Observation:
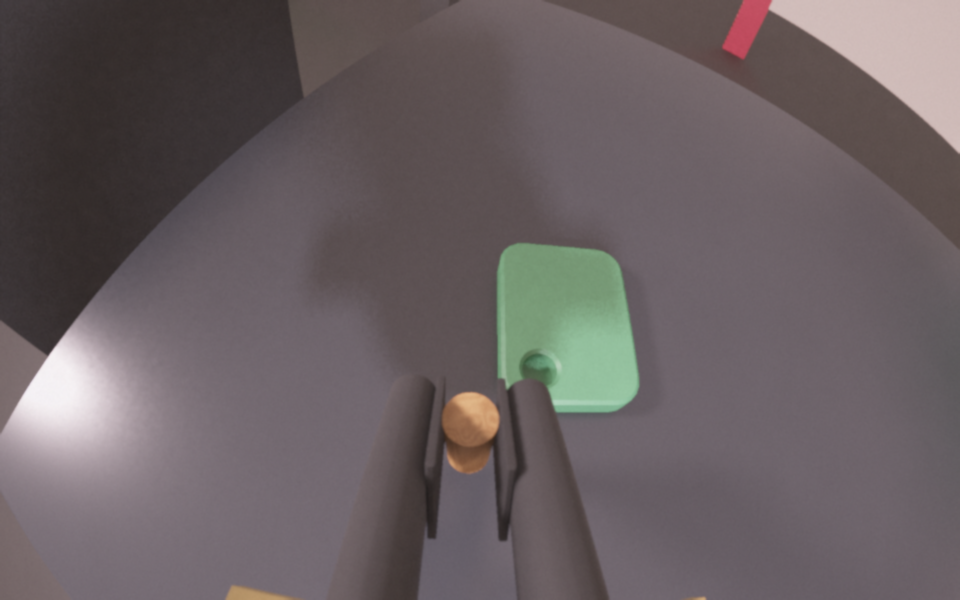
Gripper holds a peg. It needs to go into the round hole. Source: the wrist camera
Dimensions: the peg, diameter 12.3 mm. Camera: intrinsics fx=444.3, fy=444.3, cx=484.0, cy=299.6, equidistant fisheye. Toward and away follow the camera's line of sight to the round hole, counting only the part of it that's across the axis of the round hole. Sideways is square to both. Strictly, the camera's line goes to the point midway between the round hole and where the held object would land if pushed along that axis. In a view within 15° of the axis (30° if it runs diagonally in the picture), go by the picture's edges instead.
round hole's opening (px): x=540, y=368
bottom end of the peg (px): x=468, y=453
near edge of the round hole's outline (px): x=532, y=383
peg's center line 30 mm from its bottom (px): x=469, y=426
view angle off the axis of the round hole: 25.5°
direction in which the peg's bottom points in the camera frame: [-0.05, 0.52, 0.85]
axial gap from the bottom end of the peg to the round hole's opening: 13.3 mm
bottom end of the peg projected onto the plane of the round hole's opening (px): x=465, y=460

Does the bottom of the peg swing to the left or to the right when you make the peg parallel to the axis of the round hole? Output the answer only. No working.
left

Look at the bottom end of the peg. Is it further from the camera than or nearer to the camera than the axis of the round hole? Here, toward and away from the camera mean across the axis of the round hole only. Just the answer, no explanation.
nearer

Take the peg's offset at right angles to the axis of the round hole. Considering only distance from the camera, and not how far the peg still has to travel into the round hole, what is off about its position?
It is too close to the camera

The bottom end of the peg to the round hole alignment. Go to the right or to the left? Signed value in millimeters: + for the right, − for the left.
6.9

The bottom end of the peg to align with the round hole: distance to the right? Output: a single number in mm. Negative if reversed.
6.9
